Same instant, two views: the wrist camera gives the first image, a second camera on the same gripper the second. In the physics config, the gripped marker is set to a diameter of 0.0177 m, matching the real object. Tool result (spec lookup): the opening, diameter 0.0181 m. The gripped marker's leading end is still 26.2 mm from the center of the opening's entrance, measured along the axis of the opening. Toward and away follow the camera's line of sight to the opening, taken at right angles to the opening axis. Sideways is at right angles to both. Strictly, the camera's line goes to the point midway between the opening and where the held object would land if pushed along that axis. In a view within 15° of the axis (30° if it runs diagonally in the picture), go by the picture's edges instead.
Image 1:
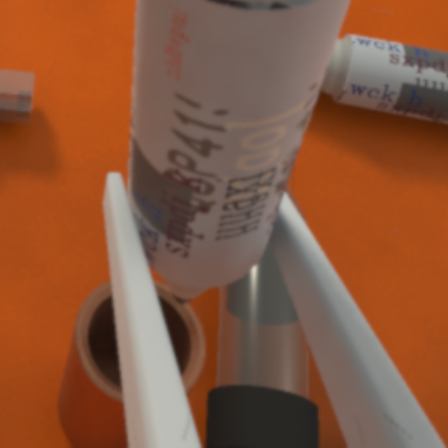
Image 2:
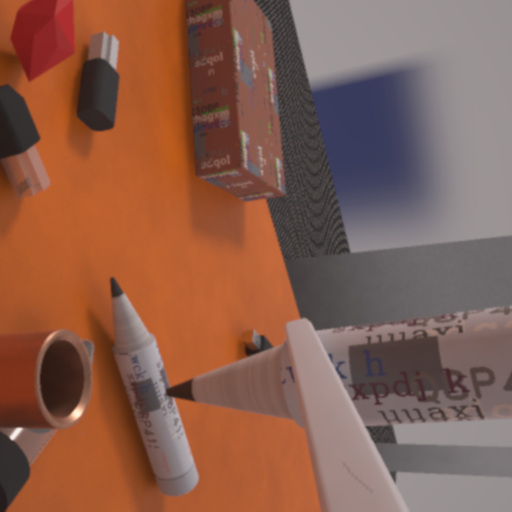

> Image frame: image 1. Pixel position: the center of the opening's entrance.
(140, 338)
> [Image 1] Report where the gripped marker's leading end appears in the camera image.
(181, 298)
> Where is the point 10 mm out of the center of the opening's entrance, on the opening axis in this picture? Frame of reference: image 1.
(147, 319)
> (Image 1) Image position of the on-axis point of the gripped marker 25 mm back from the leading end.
(193, 234)
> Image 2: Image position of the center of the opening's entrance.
(66, 378)
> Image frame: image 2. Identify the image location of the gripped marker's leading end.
(168, 392)
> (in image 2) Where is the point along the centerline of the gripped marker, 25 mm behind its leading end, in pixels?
(277, 382)
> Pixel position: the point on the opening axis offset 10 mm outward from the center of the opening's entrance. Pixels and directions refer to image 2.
(102, 377)
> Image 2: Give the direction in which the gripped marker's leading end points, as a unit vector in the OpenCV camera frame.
[-0.83, 0.20, 0.53]
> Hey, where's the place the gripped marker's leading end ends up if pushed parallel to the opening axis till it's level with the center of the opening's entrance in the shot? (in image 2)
(68, 393)
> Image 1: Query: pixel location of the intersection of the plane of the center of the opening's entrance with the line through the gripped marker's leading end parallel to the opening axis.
(157, 350)
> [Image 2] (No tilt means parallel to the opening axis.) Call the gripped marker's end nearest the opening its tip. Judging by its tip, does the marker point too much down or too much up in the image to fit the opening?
down
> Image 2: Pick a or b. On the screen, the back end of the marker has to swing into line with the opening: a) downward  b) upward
a
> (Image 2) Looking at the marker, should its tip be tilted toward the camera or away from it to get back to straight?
toward
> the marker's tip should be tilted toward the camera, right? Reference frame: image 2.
yes
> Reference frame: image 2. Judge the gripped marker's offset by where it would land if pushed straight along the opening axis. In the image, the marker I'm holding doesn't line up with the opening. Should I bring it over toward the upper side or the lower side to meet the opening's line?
upper
